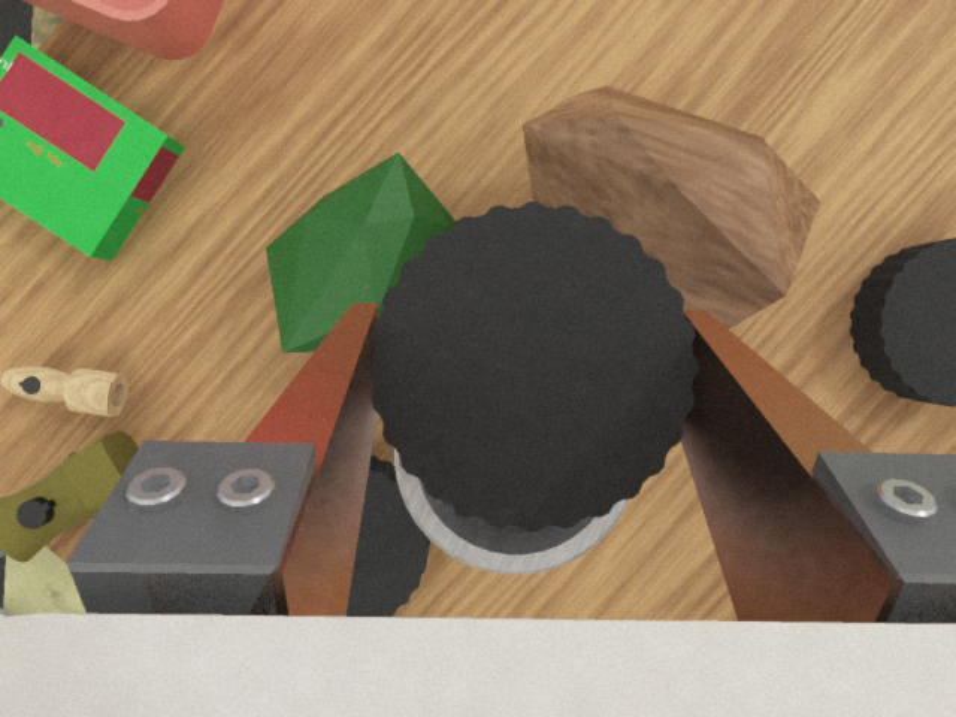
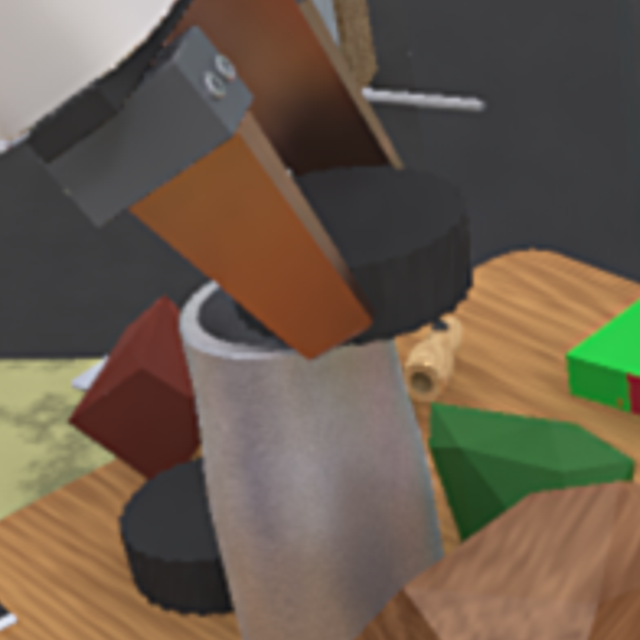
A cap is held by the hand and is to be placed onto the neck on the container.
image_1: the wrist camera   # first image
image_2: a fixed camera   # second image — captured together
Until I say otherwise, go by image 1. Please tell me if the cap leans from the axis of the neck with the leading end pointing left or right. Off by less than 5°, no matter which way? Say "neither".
neither

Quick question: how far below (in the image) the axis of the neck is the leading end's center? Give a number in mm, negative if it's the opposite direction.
-16.5

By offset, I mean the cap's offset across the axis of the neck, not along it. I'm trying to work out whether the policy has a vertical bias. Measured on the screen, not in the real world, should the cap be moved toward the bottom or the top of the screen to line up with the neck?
Bottom
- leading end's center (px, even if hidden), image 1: [525, 365]
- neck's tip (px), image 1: [517, 454]
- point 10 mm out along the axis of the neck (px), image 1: [521, 465]
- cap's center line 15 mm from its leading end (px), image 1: [532, 366]
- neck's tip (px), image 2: [281, 302]
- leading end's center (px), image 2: [354, 290]
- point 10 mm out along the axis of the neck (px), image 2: [273, 260]
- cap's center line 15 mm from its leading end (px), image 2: [345, 224]
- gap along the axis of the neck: 2.5 mm
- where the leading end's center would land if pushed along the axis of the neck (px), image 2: [356, 300]
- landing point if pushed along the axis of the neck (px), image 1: [524, 364]
